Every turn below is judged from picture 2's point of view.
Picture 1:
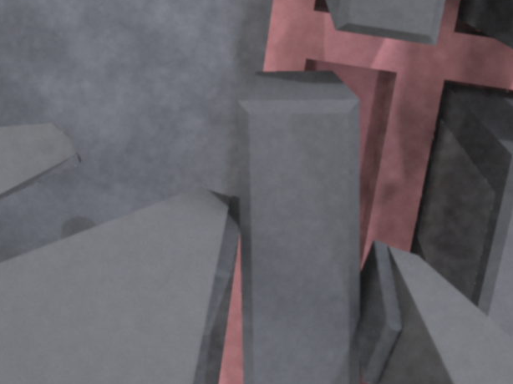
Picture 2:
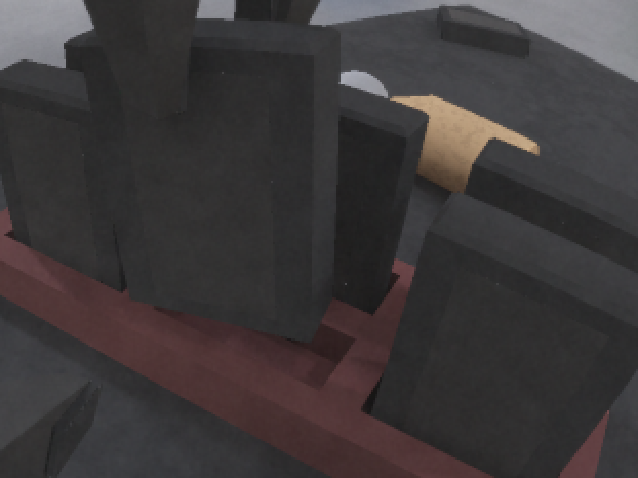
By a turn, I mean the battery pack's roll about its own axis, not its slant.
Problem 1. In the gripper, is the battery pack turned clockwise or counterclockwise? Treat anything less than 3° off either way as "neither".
counterclockwise

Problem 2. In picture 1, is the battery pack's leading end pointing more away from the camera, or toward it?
away

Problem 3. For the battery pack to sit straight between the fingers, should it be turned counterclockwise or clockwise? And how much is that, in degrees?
19° clockwise
